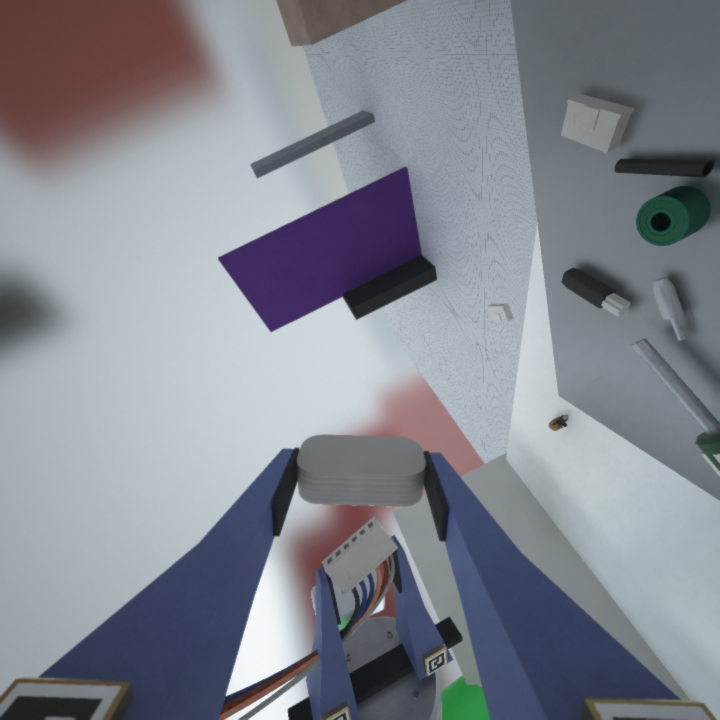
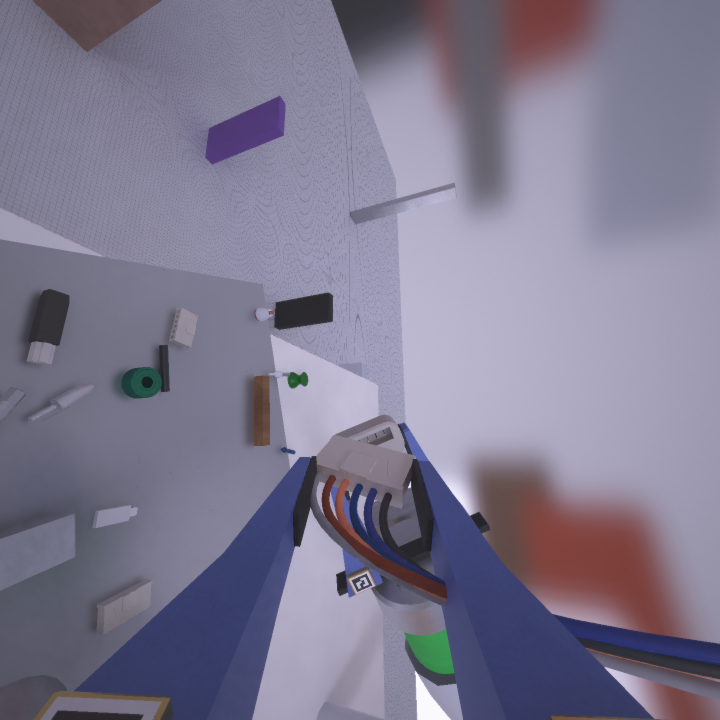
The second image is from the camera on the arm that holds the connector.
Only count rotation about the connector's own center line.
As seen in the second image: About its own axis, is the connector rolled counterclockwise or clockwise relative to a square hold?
Counterclockwise
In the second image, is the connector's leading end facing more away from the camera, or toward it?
Away
